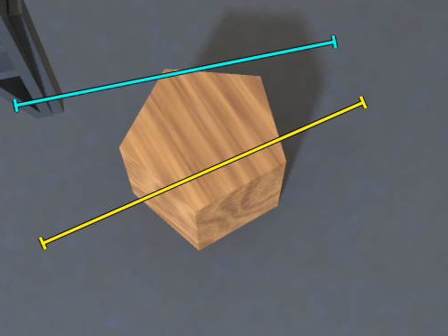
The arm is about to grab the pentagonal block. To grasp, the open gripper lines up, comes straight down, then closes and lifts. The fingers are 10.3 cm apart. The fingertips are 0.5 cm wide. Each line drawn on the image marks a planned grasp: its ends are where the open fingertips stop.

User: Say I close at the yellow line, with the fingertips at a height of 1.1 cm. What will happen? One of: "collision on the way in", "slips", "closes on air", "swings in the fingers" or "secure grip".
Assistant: secure grip
